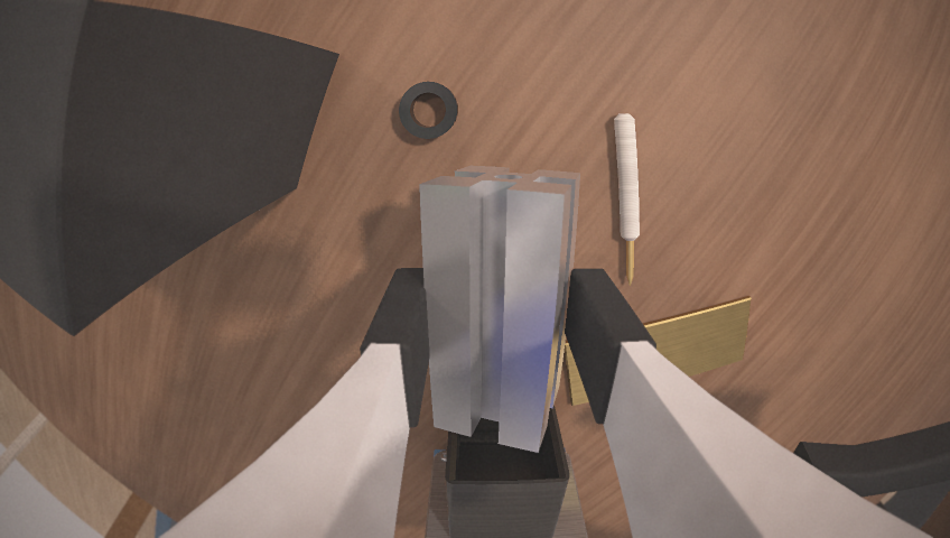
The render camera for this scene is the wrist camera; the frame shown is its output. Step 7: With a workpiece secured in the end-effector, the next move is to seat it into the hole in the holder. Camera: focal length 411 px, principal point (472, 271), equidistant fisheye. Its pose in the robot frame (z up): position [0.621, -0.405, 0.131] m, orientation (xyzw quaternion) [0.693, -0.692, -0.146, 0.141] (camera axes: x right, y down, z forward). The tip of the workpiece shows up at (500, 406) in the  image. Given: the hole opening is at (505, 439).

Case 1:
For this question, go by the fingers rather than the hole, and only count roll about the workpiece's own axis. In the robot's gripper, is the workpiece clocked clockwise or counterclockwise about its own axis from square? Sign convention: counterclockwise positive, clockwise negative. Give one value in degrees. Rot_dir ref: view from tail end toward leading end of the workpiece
-20

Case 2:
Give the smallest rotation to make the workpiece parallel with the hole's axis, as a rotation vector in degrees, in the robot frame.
[0, -1, 0]

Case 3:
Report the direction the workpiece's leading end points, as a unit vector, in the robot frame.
[-1.00, 0.00, 0.02]

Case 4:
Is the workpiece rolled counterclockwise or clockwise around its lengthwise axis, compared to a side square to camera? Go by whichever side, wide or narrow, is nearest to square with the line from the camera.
clockwise

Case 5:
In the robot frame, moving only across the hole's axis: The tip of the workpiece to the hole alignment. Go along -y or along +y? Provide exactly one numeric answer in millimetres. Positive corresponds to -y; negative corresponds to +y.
2

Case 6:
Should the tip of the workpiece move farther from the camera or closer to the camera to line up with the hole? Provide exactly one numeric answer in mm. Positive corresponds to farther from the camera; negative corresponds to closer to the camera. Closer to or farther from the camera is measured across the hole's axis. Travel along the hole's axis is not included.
3

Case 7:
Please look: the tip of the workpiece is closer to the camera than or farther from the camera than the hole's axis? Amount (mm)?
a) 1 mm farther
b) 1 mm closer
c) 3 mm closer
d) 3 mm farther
c

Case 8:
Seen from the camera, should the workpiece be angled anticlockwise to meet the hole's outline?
Yes

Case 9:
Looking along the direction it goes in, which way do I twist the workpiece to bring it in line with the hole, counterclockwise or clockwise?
Twist it 20° counterclockwise.

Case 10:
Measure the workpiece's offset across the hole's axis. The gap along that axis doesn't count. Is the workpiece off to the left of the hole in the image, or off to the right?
It's off to the left.

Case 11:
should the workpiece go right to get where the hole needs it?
yes
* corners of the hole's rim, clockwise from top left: (458, 407), (546, 406), (560, 474), (455, 476)
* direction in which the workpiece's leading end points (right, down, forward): [0.00, 0.92, 0.38]
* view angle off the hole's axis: 43°
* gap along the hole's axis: 18 mm
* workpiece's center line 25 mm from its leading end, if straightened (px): (504, 336)
